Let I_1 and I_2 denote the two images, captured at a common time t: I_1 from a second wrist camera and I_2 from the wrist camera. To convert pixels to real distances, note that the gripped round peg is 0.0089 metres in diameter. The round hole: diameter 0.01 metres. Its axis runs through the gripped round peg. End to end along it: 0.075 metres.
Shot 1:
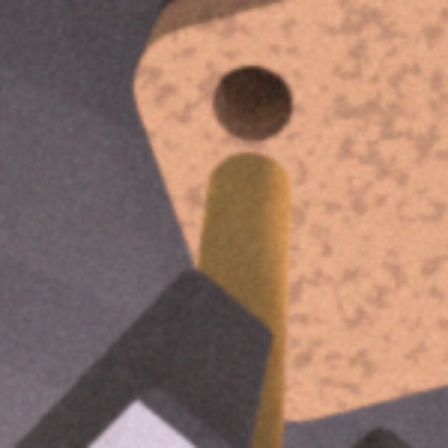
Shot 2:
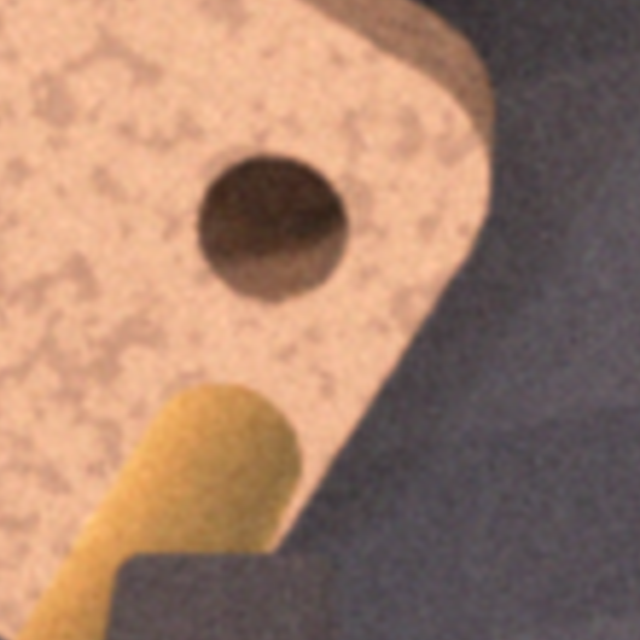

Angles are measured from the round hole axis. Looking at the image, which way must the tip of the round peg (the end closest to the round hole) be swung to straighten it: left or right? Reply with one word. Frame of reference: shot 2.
left
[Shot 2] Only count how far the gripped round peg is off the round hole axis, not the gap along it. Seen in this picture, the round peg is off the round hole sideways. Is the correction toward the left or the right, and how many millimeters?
Toward the left, 0.9 mm
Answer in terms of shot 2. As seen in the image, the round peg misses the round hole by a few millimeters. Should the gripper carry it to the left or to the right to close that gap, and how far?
To the left, 0.9 mm
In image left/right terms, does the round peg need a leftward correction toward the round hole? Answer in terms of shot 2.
Yes
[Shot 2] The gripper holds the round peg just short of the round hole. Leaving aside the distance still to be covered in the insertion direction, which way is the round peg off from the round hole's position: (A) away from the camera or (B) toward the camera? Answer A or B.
A
